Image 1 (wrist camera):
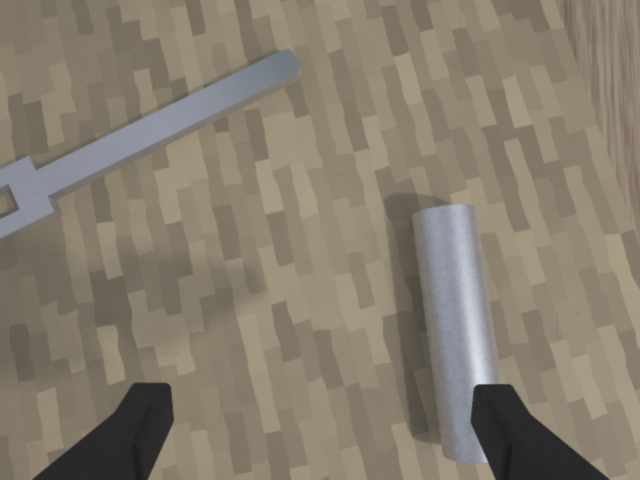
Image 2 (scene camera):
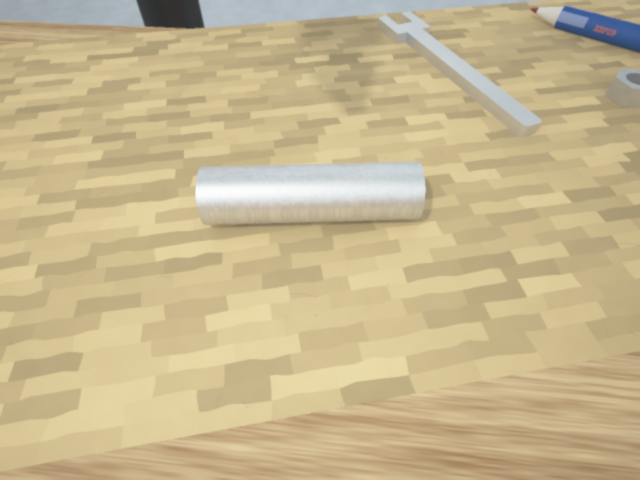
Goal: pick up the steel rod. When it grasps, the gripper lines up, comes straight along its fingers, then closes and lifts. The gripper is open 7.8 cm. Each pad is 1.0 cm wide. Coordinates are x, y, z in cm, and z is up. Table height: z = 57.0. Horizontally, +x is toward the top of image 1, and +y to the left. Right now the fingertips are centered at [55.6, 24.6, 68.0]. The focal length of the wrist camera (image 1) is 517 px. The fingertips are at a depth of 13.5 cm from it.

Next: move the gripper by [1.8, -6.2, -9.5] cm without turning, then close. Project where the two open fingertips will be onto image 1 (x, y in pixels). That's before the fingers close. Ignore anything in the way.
[373, 327] and [547, 327]

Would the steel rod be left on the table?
No

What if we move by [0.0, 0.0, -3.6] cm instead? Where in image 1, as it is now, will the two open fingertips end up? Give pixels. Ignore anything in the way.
[203, 385] and [440, 386]

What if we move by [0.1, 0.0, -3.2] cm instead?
[200, 384] and [442, 385]

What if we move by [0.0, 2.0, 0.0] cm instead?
[97, 402] and [395, 404]
